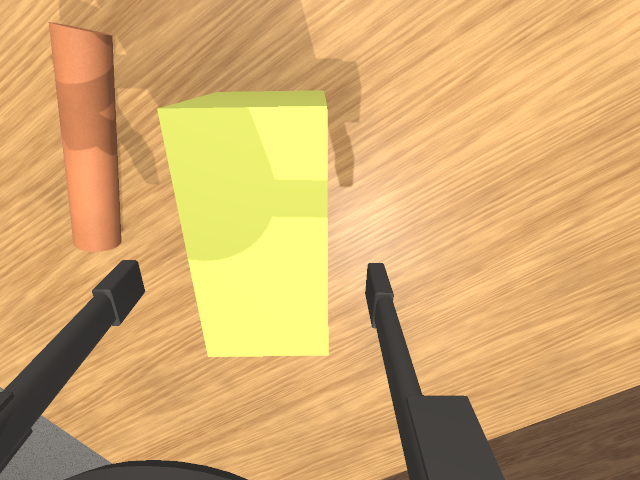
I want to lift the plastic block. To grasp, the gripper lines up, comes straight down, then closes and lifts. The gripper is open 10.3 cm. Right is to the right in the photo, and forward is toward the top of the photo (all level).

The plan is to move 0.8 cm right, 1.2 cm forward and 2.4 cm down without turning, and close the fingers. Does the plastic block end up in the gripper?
Yes.
